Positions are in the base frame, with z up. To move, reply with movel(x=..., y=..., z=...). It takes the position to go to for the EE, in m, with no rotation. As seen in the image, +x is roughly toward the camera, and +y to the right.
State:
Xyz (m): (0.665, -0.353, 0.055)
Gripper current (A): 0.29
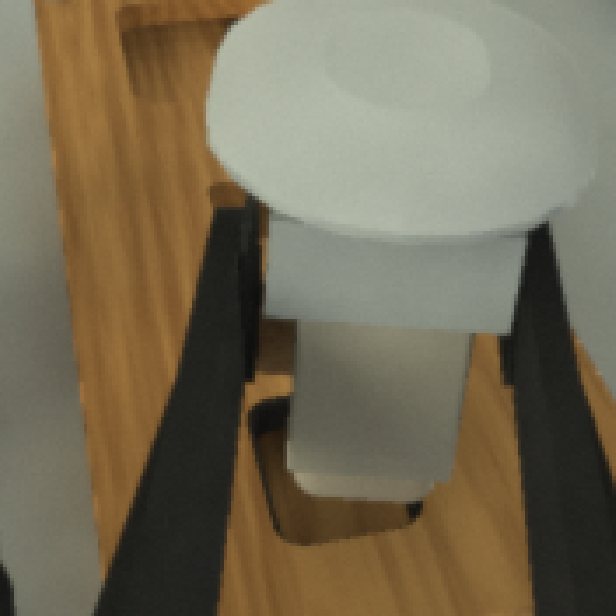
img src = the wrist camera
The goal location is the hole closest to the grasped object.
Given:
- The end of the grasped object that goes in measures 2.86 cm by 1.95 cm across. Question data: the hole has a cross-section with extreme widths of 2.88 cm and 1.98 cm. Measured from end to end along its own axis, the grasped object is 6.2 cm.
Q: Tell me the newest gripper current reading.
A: 0.29 A
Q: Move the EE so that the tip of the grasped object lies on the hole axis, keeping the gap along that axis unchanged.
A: movel(x=0.664, y=-0.358, z=0.055)
